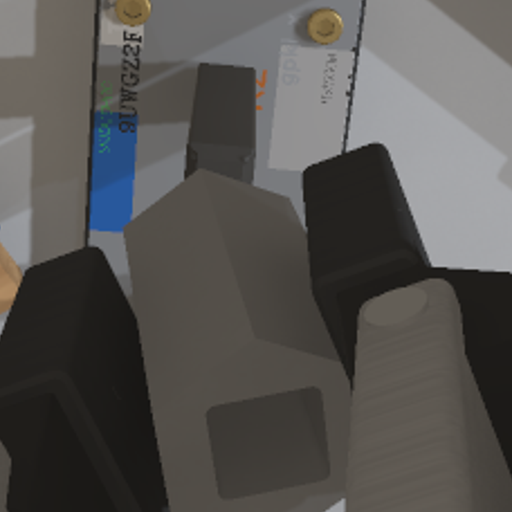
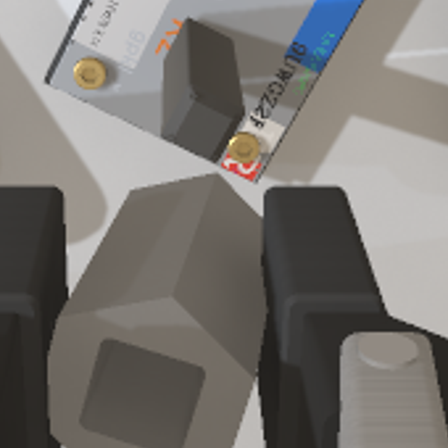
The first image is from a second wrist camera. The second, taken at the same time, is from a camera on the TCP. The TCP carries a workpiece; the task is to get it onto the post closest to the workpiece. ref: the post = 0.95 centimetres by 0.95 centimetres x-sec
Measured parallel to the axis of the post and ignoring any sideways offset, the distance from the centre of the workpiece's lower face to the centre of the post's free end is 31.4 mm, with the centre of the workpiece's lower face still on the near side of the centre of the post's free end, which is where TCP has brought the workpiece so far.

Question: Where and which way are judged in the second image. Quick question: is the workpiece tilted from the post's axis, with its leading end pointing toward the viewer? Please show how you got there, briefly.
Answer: If it were straight, the workpiece would be seen about 27° from end-on
It's seen about 23° from end-on
Its rear end leans 27 - 23 = 4° toward the viewer, so its leading end points away from the viewer
So: no

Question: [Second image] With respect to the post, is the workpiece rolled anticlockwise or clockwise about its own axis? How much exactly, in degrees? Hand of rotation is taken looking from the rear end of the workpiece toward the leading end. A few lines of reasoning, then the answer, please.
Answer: Across its leading end, its midline runs from (120,228) to (267,274)
Matched to the post, that would run from (125,214) to (260,288)
So it's rolled about 12° anticlockwise
So: anticlockwise, 12°

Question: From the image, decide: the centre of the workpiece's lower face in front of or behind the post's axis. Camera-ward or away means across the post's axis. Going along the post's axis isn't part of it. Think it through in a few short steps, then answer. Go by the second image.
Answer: The second image: leading end at (193,251), post at (203,128)
The first image: leading end at (212,254), post at (218,181)
Let g be the gap along the axis, d the offset away from the second image's camera, and s the offset to the right in the second image
s ≈ -2.1 mm
In the second image it looks 14.7 mm out along the axis: 0.35 g + 0.94 d + 0.02 s = 14.7
In the first image it looks 8.0 mm out along the axis: 0.39 g - 0.8 d + 0.45 s = 8.0
Solving: g = 31.2 mm, d = 4.0 mm
So: behind

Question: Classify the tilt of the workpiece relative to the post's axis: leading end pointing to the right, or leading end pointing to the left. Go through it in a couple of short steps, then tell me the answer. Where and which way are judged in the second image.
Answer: Leading end at (193,251)
30 mm back along its center line: (151,369)
If it were straight, that would be at (198,393)
The difference has a component of 45.2 px to the left
At about 10.45 px/mm, that's 45.2 / 10.45 = 4.3 mm
Its rear end leans asin(4.3 / 30) = 8° that way, so its leading end points to the right
So: right
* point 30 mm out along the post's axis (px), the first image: (210,284)
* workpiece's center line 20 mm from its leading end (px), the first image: (240,348)
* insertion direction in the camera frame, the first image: [0.00, -0.39, 0.92]
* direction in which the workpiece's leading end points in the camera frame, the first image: [-0.17, -0.41, 0.90]
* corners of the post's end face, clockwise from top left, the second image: (191,93), (240,117), (214,161), (167,139)
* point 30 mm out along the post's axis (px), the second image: (209,216)
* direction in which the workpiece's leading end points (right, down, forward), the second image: [0.15, -0.31, 0.94]
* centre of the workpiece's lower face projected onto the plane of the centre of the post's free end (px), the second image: (190,154)
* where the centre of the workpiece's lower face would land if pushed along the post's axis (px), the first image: (220,151)

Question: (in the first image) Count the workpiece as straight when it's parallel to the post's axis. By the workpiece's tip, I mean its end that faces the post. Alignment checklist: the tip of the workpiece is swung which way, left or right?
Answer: left

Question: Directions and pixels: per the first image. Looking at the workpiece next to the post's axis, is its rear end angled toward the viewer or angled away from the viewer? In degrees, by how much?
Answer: 0°
